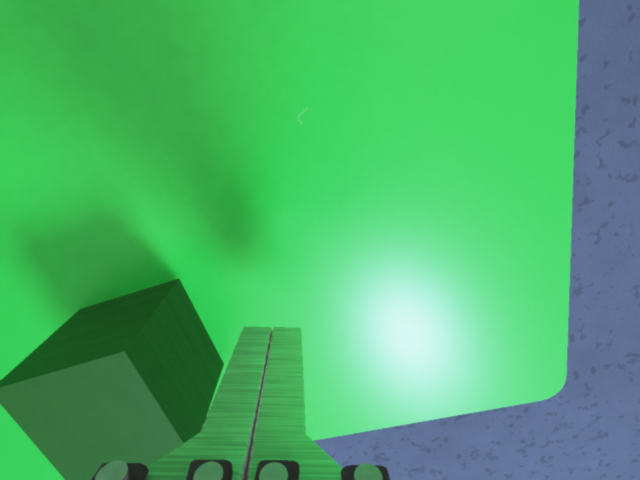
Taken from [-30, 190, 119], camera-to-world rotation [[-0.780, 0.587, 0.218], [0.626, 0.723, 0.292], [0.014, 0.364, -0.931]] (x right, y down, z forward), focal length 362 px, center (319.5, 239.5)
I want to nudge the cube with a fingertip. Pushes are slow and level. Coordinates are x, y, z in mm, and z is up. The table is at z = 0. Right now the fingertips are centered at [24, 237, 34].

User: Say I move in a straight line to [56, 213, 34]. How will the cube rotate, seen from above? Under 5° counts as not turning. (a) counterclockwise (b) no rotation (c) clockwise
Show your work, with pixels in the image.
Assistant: The push goes from [272, 360] to [133, 367].
In the image, it goes mostly left.
The center of mass is at [129, 374]. Projected to the push's height, it's at [107, 407].
The push's line passes above the center of mass.
Pushing left, above the center of mass, turns it counterclockwise.
Answer: a

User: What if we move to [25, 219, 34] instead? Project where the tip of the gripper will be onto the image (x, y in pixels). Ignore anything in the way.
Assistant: [227, 322]

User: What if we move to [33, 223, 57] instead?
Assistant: [189, 410]
